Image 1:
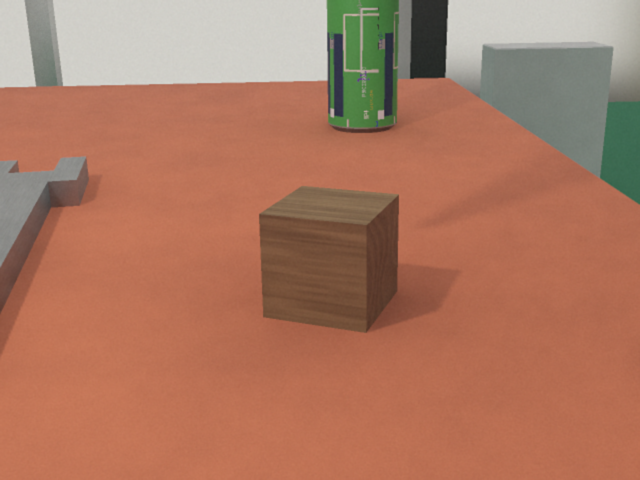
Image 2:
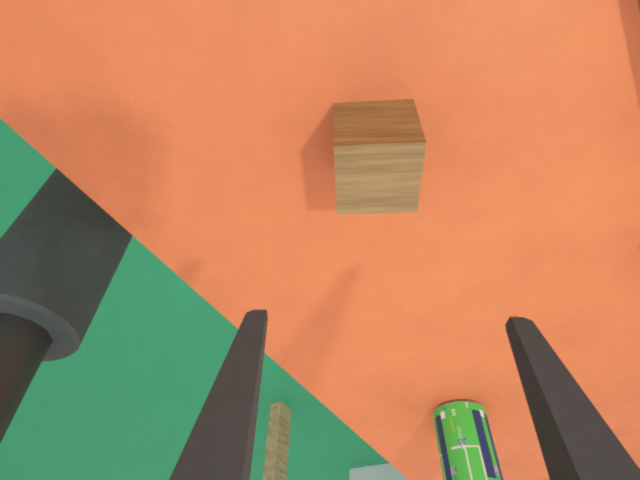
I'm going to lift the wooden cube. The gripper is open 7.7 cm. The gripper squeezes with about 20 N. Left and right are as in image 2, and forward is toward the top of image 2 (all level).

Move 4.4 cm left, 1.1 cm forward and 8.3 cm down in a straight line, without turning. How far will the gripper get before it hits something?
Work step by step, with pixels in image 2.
Path of the gripper's tip: (387, 317) to (273, 145)
Height above the table: 11.3 cm to 2.9 cm
After 8.6 cm, a finger hits the wooden cube at (370, 156).
Answer: About 8.6 cm
